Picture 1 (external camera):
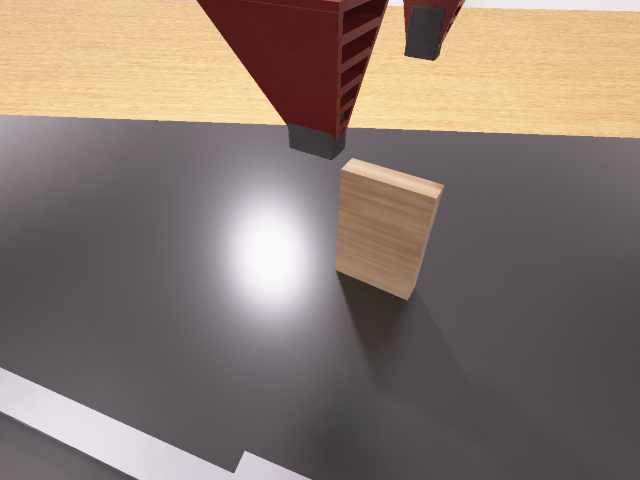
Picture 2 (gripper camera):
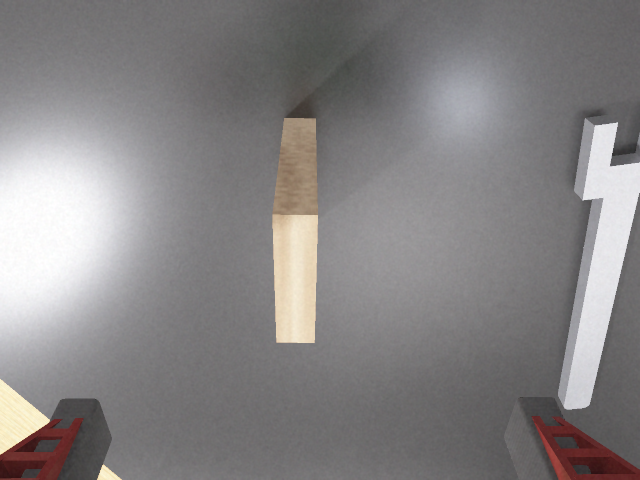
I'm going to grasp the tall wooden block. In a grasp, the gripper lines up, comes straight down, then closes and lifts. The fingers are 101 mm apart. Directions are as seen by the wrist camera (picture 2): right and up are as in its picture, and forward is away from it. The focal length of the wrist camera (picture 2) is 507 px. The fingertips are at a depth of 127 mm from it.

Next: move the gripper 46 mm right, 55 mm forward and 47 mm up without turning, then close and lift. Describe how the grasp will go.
A finger hits the tall wooden block on the way in.
